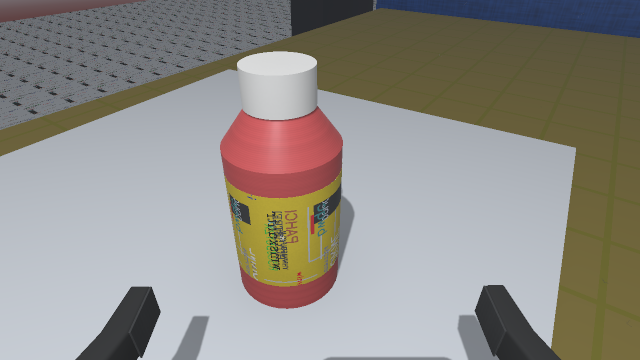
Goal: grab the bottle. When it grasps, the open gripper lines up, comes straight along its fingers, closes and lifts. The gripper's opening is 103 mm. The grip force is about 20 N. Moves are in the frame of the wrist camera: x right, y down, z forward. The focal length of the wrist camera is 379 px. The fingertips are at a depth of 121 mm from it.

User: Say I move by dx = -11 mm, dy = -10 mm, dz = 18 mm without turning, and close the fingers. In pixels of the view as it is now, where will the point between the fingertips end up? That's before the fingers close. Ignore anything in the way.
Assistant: (287, 256)

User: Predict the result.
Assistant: The fingers miss it, and close on air.
